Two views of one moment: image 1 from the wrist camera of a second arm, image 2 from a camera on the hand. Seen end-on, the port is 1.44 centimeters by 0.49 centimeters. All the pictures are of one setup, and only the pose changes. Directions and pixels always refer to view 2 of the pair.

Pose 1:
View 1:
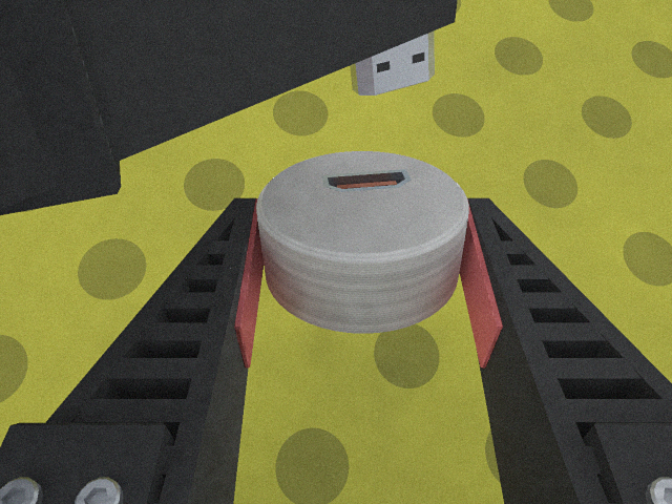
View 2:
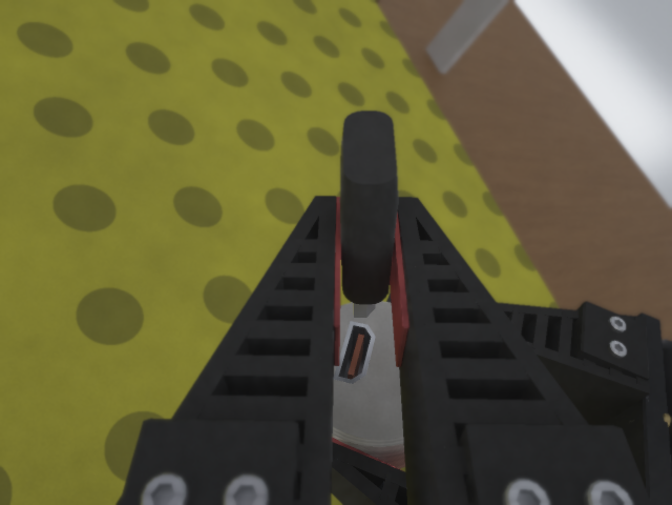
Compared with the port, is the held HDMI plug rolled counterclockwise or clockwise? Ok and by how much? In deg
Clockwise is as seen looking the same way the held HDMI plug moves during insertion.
13.9° counterclockwise
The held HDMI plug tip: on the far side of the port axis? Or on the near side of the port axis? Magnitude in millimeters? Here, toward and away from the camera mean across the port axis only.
4.6 mm to the far side
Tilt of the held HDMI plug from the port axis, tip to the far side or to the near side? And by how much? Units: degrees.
6.1° to the far side

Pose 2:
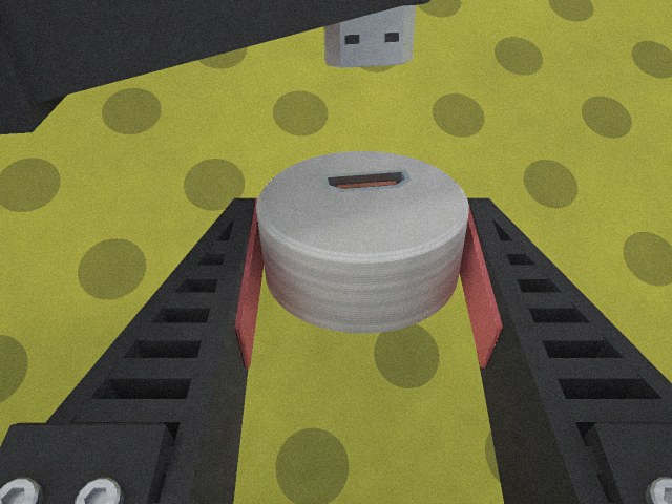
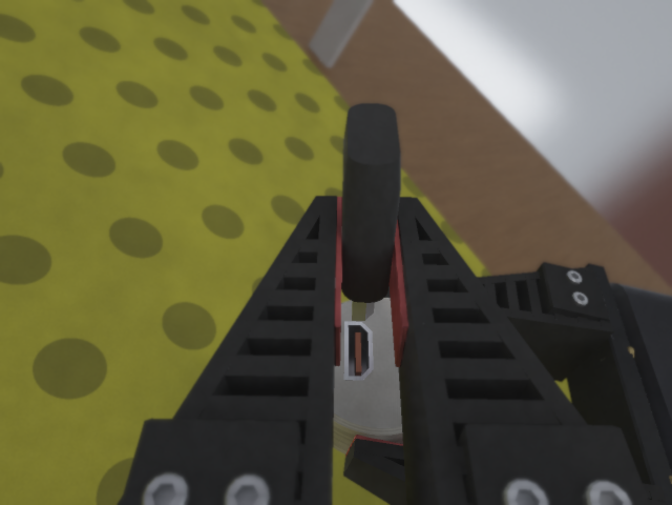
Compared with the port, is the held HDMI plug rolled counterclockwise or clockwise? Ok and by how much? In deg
0.0°
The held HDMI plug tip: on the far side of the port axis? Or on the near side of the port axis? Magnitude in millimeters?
0.0 mm
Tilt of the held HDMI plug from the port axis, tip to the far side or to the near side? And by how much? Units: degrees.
0.0°

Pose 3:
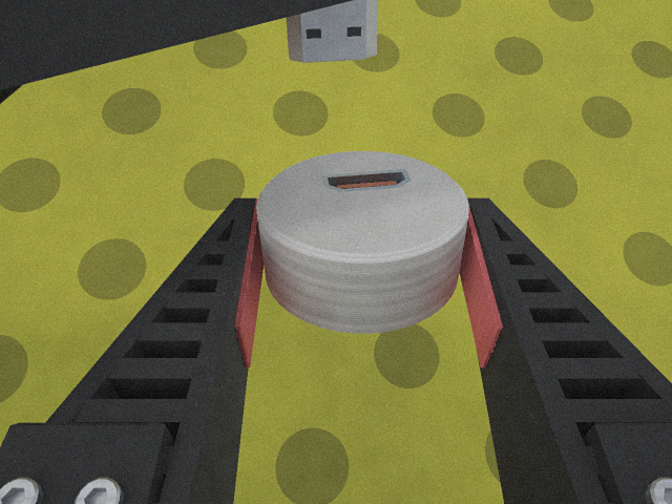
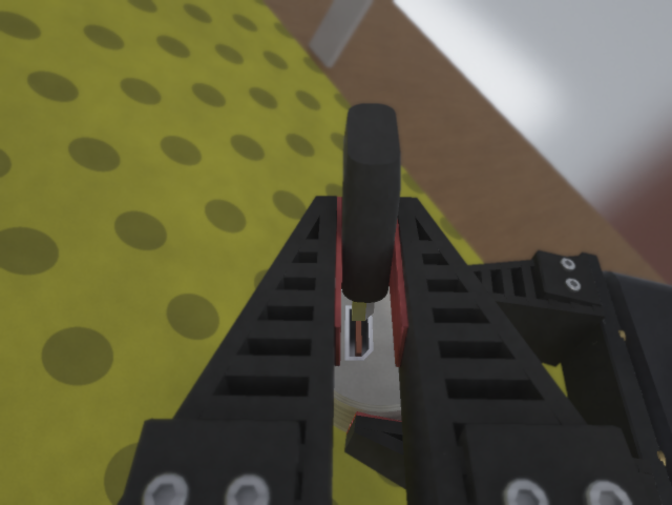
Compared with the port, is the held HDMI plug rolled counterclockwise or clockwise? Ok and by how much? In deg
0.0°
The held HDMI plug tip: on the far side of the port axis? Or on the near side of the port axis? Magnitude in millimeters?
5.8 mm to the near side
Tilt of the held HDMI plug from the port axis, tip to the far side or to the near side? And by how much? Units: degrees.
0.0°

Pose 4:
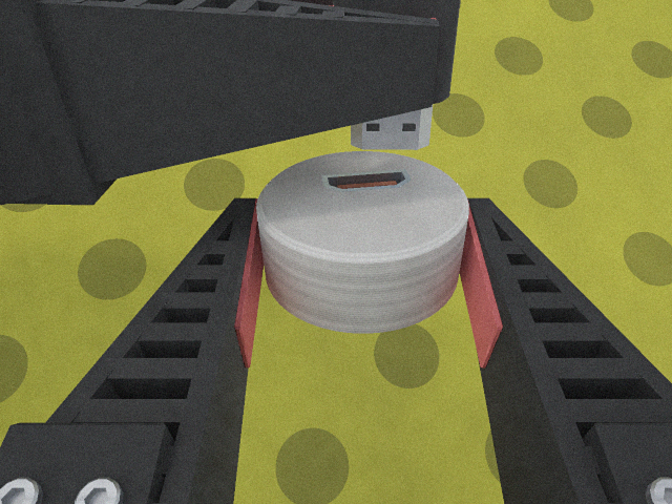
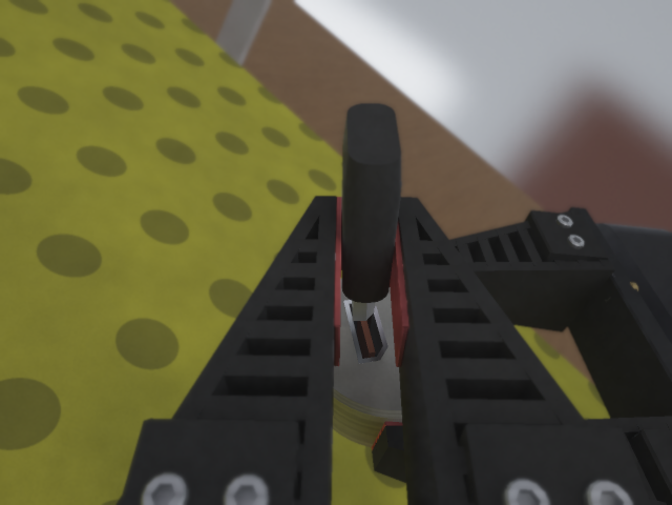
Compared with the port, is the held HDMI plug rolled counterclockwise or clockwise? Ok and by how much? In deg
10.2° clockwise
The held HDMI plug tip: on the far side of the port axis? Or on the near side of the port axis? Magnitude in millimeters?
3.8 mm to the far side
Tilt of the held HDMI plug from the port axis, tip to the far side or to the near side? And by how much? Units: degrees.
0.0°
